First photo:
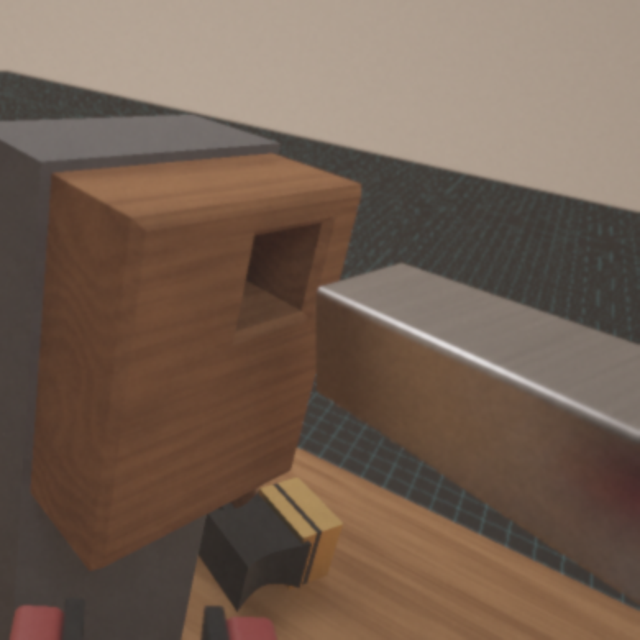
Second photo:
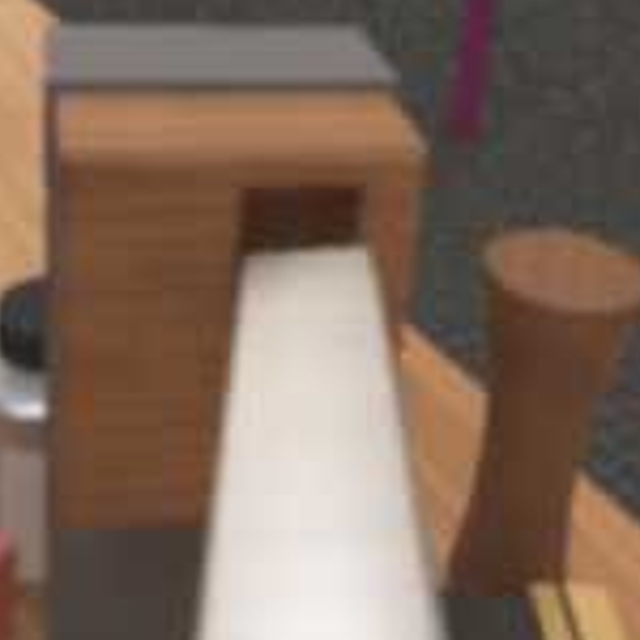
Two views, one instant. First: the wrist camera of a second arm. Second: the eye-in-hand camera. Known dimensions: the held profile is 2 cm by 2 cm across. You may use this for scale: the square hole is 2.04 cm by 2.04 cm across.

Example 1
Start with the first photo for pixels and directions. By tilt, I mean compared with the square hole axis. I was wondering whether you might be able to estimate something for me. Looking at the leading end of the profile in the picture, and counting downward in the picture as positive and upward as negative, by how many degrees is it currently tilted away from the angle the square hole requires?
+1.7°
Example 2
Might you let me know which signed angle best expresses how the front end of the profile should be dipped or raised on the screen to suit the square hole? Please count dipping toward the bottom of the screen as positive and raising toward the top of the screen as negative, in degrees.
-1.7°
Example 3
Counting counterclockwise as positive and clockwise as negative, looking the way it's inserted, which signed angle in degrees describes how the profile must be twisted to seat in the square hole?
-7.8°
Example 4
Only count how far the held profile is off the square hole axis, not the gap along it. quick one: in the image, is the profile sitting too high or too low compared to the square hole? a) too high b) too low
b
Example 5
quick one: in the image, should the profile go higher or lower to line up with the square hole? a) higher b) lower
a
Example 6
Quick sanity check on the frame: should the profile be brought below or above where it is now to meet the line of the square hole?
Above
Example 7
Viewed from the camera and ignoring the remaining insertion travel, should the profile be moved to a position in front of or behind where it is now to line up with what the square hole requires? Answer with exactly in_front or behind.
behind
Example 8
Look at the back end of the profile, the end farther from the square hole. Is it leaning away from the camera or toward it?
Toward it
